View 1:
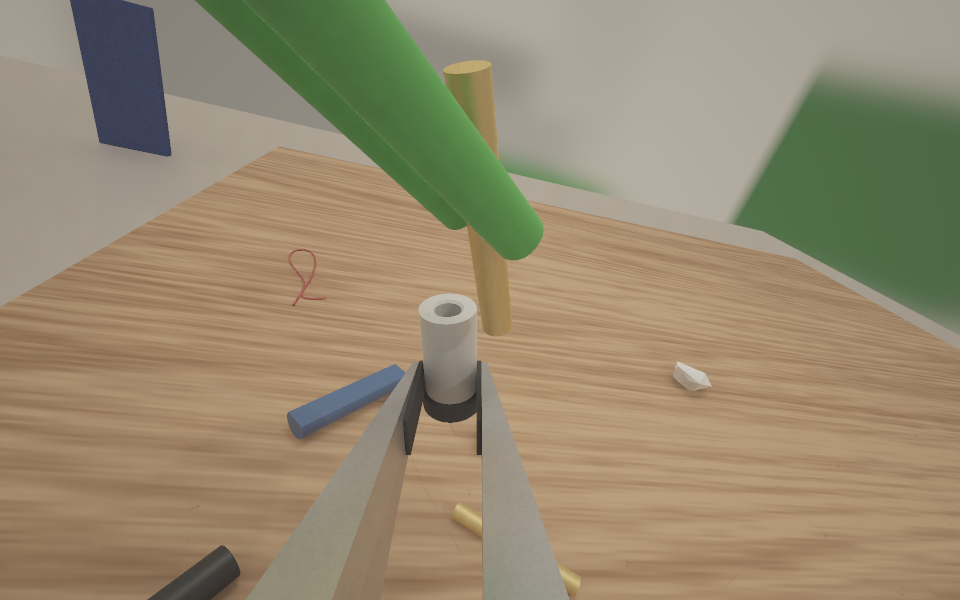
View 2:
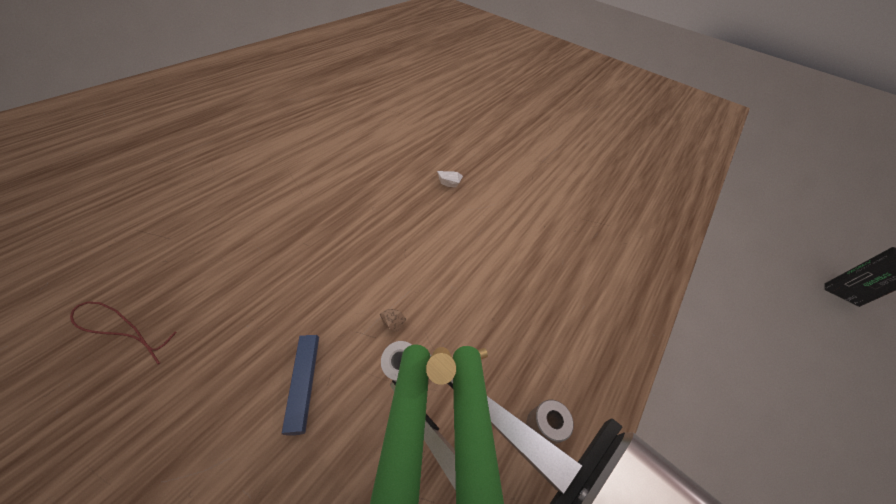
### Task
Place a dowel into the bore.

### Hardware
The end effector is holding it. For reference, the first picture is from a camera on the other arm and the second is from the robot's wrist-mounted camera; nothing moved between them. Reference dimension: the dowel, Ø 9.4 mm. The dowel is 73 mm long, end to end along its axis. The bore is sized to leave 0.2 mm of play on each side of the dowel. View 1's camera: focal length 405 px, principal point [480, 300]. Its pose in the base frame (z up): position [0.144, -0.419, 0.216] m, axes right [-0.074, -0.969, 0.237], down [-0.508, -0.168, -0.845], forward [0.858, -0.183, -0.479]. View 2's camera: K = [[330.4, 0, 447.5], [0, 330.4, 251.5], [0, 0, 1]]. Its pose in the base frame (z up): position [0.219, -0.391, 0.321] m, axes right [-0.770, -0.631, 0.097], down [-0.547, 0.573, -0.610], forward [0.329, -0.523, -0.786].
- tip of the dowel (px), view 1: [497, 325]
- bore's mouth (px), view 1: [447, 308]
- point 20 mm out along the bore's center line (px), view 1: [445, 256]
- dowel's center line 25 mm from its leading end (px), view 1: [489, 262]
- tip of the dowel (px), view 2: [441, 356]
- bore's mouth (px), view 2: [399, 360]
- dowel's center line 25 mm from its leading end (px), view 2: [441, 359]
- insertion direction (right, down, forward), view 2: [0.06, 0.46, 0.89]
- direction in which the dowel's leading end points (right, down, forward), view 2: [-0.02, 0.25, 0.97]
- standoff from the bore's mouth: 3 mm
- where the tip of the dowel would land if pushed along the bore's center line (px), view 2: [441, 357]
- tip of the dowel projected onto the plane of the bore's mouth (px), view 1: [497, 333]
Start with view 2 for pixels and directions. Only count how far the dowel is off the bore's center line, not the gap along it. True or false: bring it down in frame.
True
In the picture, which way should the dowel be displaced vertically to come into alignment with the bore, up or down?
Down
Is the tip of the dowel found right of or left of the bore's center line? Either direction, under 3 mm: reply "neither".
right
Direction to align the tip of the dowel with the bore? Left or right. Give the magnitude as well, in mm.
23 mm left
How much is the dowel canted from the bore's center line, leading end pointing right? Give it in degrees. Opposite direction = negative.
-4
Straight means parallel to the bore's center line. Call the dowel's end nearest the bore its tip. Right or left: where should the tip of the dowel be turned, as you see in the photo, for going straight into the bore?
right
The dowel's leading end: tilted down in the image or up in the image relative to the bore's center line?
up
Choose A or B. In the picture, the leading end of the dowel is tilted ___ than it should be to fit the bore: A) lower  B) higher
B
